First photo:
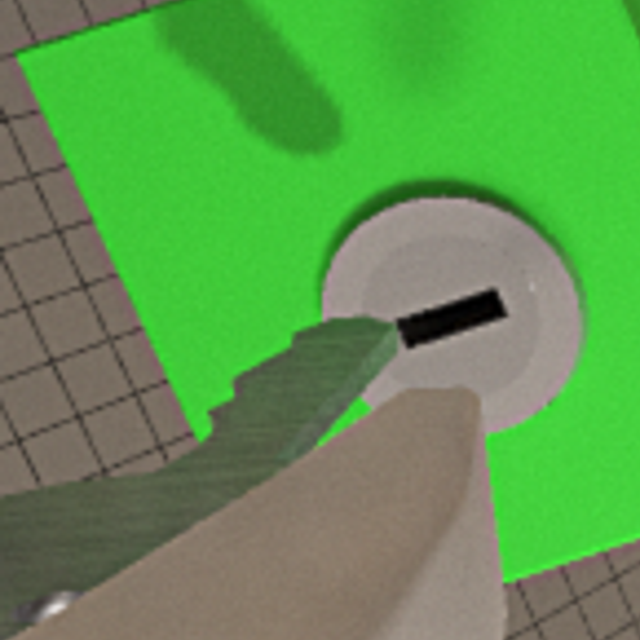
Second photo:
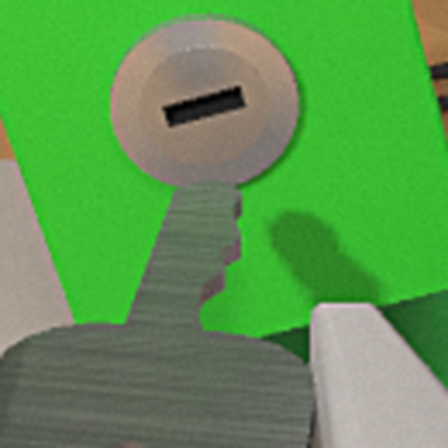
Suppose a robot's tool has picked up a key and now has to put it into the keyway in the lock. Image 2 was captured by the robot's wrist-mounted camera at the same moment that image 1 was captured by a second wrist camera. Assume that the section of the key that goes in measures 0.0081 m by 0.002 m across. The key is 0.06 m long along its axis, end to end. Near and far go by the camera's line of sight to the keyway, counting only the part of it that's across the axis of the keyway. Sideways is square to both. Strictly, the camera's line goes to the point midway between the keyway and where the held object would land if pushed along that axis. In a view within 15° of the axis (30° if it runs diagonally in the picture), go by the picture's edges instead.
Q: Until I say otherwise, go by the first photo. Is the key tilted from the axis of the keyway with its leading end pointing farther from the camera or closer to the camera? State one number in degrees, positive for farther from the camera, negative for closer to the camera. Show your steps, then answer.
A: Leading end at (351, 329)
30 mm back along its center line: (213, 471)
If it were straight, that would be at (122, 441)
The difference has a component of 53.6 px closer to the camera
At about 15.55 px/mm, that's 53.6 / 15.55 = 3.4 mm
Its rear end leans asin(3.4 / 30) = 7° that way, so its leading end points farther from the camera
Final answer: +7

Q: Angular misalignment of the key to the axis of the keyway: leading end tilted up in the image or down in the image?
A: up

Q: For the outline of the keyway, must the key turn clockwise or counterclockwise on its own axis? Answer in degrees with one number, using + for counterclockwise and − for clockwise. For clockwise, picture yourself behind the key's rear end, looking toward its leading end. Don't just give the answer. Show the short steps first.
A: Across its leading end, its midline runs from (348, 316) to (353, 341)
Matched to the keyway, that would run from (344, 317) to (357, 341)
So it's rolled about 16° clockwise
Final answer: +16
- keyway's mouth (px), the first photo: (451, 318)
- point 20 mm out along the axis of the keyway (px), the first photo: (331, 381)
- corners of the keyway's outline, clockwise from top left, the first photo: (393, 320), (496, 286), (509, 316), (407, 350)
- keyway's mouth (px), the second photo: (204, 106)
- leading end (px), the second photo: (217, 190)
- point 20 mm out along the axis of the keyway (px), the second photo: (211, 193)
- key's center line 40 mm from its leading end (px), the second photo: (157, 380)
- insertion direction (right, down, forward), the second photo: [0.00, -0.40, 0.92]
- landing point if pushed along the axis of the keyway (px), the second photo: (212, 128)
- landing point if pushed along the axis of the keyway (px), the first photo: (436, 287)

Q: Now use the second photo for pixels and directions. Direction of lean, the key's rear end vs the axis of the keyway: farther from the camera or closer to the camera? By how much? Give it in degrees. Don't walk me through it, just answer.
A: closer, 6 degrees
